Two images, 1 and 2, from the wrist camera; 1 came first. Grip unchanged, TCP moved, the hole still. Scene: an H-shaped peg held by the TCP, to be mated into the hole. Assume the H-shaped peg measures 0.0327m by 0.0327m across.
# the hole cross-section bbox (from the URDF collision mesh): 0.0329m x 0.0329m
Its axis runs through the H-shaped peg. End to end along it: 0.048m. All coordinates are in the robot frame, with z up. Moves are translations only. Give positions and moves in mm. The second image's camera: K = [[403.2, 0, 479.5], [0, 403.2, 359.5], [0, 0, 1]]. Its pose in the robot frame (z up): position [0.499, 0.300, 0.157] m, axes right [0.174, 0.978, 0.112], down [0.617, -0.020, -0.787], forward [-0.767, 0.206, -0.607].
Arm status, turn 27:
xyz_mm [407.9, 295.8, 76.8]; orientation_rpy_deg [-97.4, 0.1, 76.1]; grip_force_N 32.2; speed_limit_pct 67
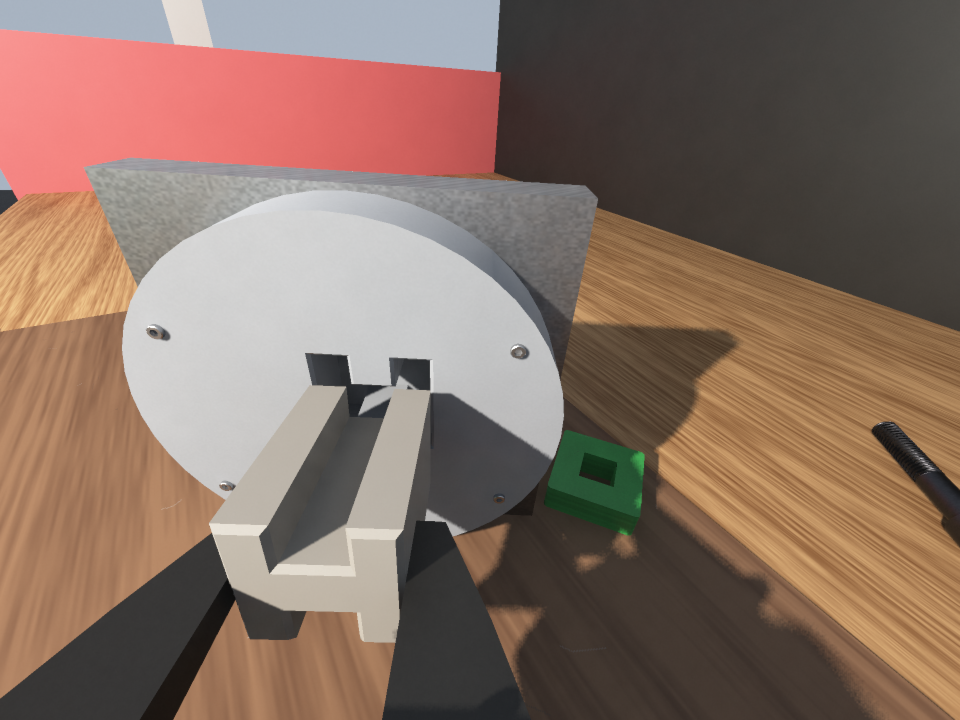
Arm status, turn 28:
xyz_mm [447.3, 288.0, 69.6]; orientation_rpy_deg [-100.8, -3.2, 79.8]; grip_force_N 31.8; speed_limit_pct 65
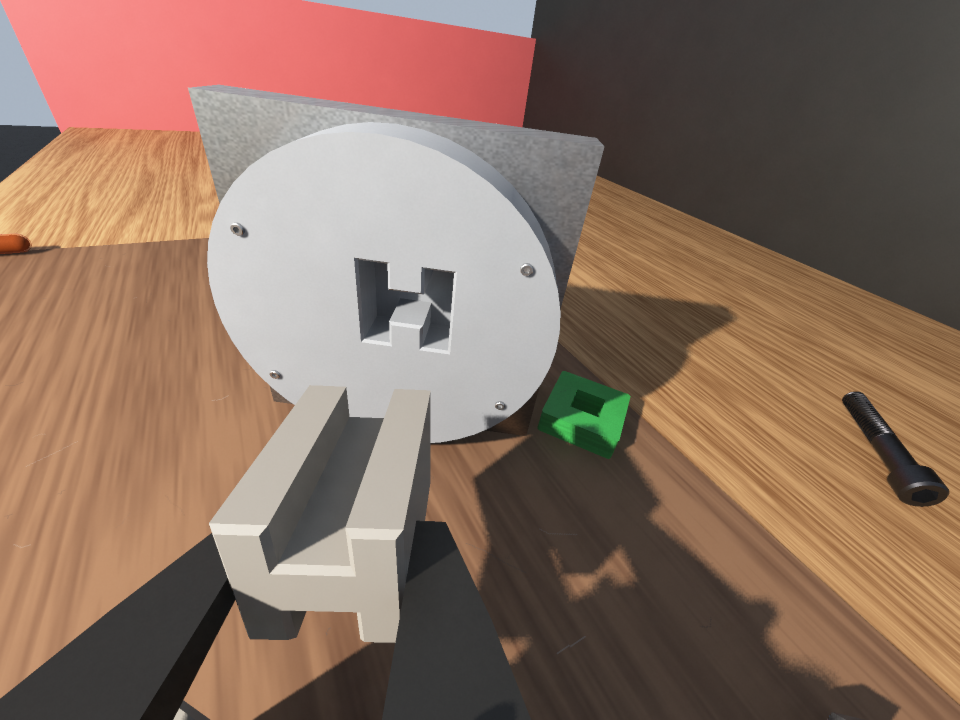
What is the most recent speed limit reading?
65%

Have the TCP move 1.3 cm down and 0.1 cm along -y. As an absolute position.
[447.3, 287.0, 56.6]
